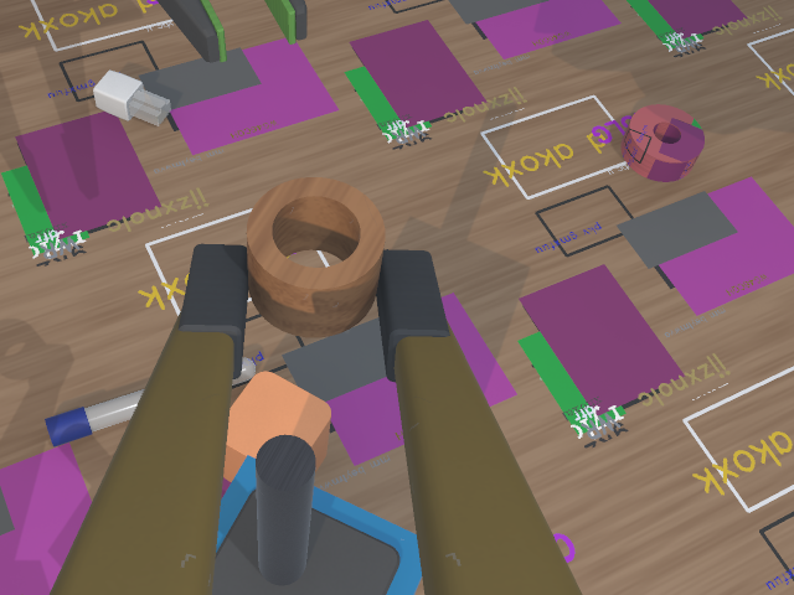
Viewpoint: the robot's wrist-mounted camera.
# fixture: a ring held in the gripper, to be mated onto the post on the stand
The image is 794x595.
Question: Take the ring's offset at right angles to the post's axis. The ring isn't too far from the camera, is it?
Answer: Yes, it is.
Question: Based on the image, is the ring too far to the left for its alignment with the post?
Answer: No
